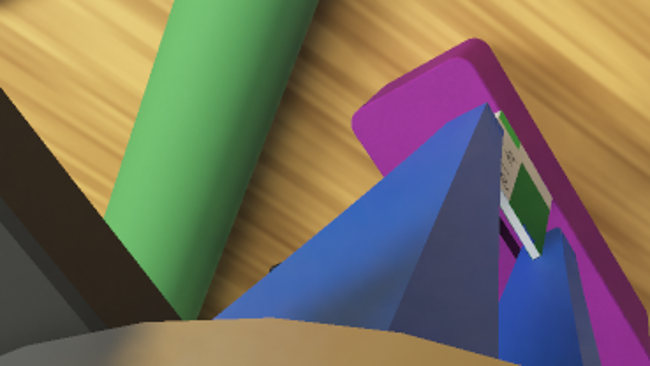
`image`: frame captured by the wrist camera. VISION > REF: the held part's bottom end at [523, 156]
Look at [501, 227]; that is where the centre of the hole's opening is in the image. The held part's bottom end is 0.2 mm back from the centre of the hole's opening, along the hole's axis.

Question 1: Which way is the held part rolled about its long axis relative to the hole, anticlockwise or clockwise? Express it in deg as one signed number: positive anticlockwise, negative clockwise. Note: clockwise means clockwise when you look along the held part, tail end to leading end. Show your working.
Across its leading end, its midline runs from [497, 111] to [548, 199]
Matched to the hole, that would run from [496, 112] to [549, 198]
So it's rolled about 1° clockwise
Answer: -1
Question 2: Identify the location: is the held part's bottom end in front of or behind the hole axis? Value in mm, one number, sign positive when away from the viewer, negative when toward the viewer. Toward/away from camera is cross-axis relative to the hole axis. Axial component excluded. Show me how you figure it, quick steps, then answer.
Leading end at [523, 156], hole at [501, 227]
Gap along the axis ≈ 0.2 mm
Pushed straight in, it lands at [523, 155]
Its miss has a component of 75.0 px toward the viewer
Scale that way ≈ 3.94 px/mm
Offset = 75.0 / 3.94 = 19.0 mm
Answer: -19.0
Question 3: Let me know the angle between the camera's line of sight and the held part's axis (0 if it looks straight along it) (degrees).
20
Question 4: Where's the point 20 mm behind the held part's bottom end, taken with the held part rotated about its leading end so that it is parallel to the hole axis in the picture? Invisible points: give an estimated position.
[513, 186]
